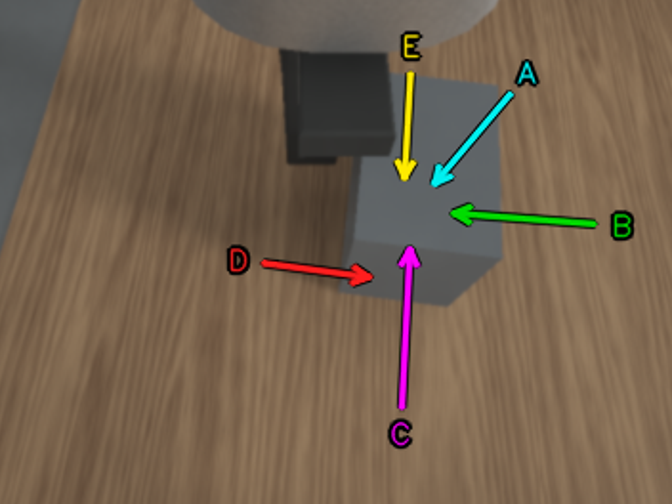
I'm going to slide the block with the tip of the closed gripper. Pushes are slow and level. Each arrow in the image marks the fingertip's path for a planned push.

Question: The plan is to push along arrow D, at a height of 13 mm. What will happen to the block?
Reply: It slides, and turns counterclockwise by about 25° (seen from above).

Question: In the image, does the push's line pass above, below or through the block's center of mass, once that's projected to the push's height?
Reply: Below it

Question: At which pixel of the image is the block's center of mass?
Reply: (411, 197)

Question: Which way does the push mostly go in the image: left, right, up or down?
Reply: right

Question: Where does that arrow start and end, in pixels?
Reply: From (264, 263) to (368, 277)
